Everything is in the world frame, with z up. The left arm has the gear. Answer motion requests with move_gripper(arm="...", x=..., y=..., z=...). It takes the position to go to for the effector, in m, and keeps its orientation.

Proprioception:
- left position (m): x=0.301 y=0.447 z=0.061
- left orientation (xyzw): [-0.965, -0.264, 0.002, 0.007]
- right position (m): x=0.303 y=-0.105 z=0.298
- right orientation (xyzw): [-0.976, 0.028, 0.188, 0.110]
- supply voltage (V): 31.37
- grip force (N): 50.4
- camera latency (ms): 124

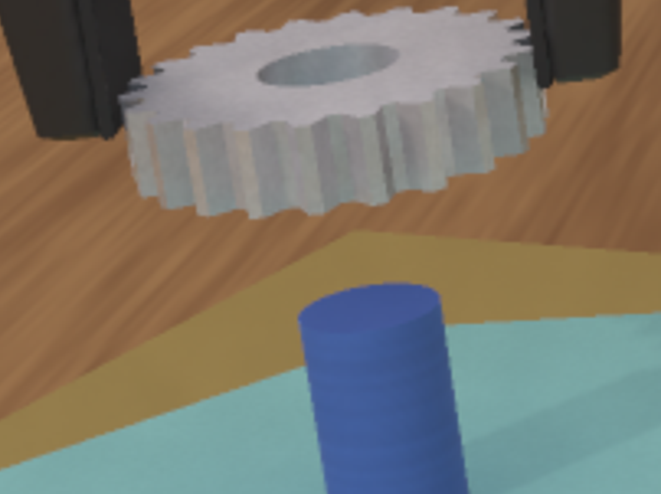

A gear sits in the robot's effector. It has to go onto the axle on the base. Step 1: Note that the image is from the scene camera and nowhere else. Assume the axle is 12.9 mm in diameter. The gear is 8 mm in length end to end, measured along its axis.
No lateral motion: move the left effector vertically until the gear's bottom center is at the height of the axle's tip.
move_gripper(arm="left", x=0.301, y=0.447, z=0.049)
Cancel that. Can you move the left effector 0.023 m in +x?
move_gripper(arm="left", x=0.324, y=0.447, z=0.061)
